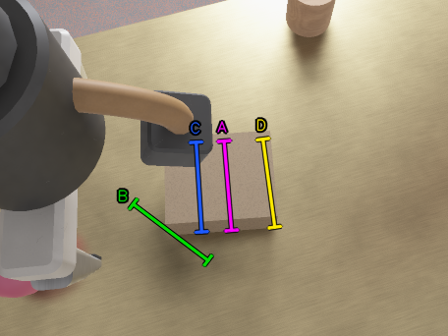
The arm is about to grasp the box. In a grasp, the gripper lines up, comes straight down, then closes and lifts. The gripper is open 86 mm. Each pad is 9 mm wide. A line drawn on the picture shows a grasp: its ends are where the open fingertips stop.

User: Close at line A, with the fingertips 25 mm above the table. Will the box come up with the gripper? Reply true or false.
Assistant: true
